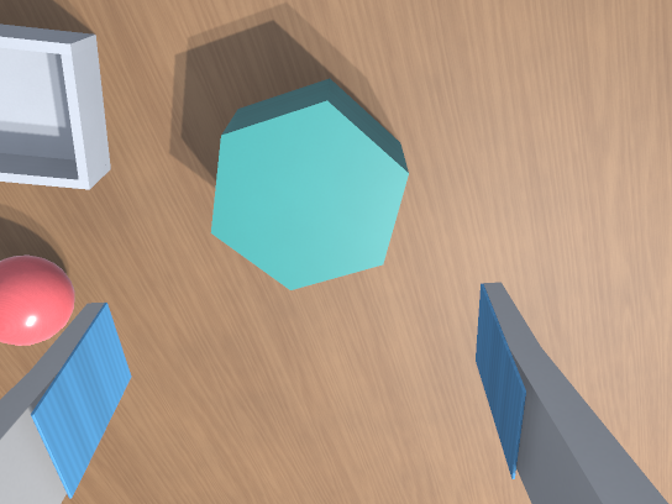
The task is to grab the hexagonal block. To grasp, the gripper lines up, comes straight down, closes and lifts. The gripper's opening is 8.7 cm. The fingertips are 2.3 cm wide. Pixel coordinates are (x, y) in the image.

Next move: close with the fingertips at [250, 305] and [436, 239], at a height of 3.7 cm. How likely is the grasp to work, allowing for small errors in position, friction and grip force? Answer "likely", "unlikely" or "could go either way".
could go either way
